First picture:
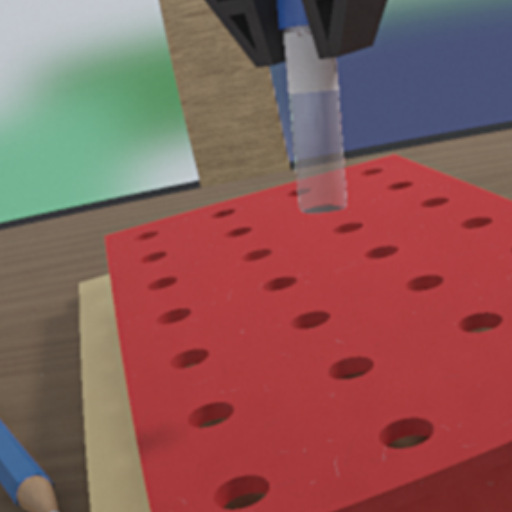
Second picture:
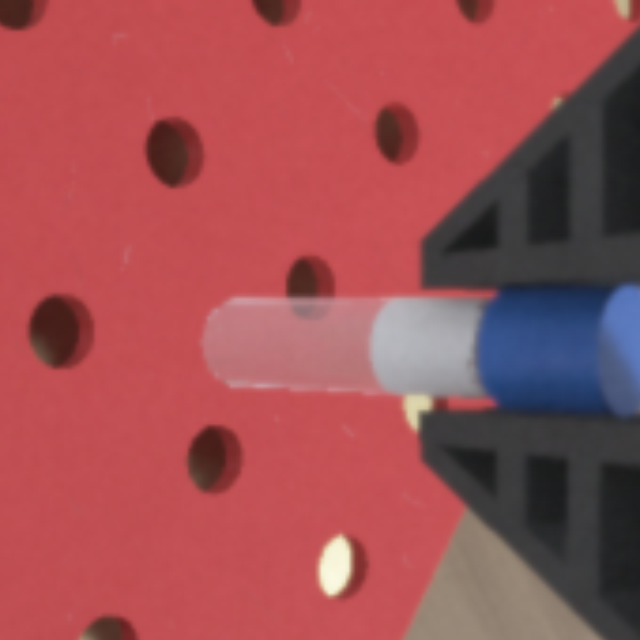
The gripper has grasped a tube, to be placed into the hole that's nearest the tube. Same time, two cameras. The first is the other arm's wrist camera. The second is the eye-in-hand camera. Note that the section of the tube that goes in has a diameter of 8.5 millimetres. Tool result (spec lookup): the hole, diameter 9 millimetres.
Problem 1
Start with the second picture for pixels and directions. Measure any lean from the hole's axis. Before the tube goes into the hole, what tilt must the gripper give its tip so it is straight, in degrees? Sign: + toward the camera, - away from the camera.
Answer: -10°

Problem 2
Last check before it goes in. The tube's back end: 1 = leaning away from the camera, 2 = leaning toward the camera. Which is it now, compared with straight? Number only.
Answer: 1

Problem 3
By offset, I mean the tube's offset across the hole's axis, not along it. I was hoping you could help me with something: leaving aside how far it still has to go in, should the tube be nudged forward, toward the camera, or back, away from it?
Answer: forward

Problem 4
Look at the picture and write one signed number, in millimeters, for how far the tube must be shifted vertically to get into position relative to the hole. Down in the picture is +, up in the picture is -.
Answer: -1.4 mm

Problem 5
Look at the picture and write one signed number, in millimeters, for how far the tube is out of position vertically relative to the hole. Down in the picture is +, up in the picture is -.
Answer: +1.4 mm
